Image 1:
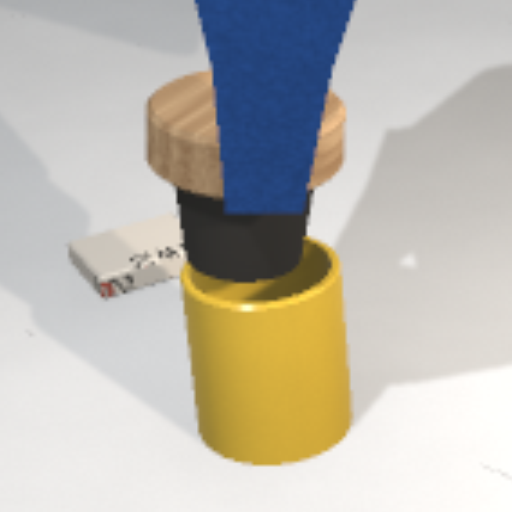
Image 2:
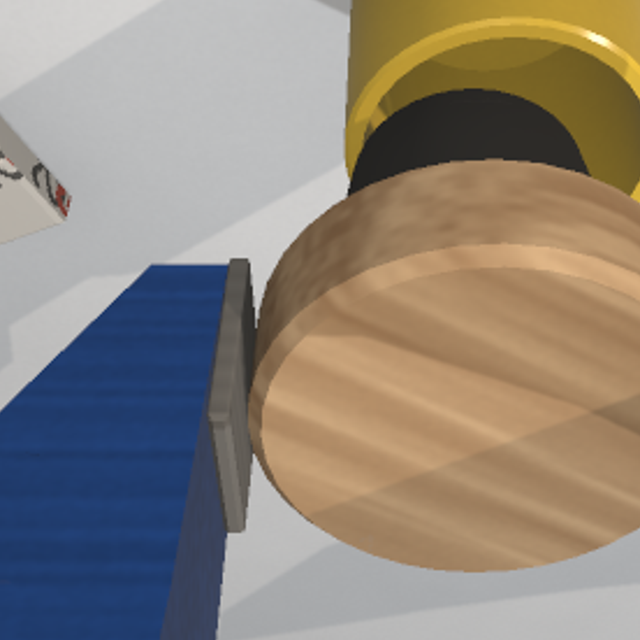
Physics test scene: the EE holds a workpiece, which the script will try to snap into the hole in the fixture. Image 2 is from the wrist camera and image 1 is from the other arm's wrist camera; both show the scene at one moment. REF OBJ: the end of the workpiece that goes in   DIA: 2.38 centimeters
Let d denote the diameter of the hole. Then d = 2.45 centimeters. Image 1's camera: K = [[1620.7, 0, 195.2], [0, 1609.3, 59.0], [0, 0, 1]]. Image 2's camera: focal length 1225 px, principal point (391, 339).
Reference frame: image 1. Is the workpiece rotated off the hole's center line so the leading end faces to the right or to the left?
Left

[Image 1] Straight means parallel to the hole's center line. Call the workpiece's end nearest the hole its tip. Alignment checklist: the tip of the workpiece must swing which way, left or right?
right

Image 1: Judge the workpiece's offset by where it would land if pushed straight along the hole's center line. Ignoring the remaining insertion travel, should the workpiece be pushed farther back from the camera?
No.

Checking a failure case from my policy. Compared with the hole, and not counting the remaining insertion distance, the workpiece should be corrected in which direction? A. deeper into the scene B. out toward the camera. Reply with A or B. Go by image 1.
B
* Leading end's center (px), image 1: (243, 254)
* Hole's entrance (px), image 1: (259, 267)
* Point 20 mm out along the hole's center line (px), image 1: (249, 162)
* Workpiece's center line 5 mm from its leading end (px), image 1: (243, 228)
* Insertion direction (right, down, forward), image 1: [0.10, 0.93, 0.35]
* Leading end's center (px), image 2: (468, 189)
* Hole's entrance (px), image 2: (505, 156)
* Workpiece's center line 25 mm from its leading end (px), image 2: (483, 400)
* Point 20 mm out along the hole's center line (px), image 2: (518, 335)
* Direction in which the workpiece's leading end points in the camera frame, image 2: [0.00, -0.69, 0.72]
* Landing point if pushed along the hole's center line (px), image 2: (467, 179)
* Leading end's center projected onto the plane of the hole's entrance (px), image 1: (243, 260)

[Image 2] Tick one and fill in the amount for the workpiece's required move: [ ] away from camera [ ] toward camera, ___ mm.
Toward camera, 2.3 mm
